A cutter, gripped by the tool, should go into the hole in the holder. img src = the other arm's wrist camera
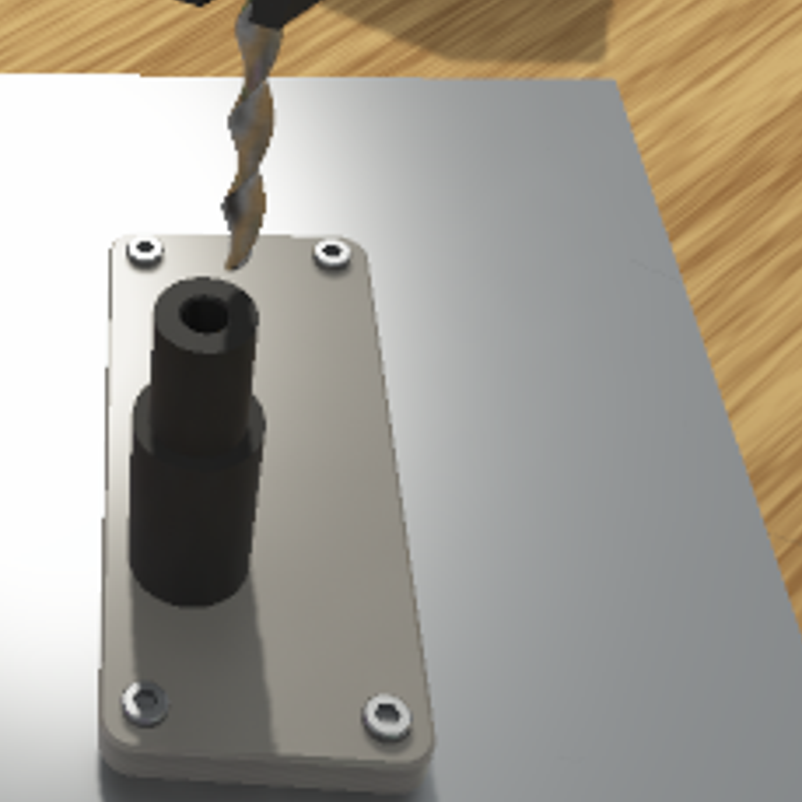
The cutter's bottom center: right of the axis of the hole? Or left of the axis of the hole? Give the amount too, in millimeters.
3.0 mm right

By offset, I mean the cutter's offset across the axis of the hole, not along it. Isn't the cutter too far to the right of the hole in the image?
Yes

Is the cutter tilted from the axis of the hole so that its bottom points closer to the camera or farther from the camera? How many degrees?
0°

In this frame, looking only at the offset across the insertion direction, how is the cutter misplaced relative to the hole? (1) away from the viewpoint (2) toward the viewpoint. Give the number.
1

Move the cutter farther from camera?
No

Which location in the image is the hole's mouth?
(205, 314)

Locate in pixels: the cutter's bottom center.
(238, 258)

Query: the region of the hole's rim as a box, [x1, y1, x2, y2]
[182, 297, 229, 331]

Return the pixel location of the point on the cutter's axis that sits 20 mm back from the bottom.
(250, 119)

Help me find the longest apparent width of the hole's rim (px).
47

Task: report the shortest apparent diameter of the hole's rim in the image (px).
33

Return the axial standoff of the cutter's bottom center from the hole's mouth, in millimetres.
3.2

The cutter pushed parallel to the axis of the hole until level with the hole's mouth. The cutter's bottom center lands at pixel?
(236, 279)

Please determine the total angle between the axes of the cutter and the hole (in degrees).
0
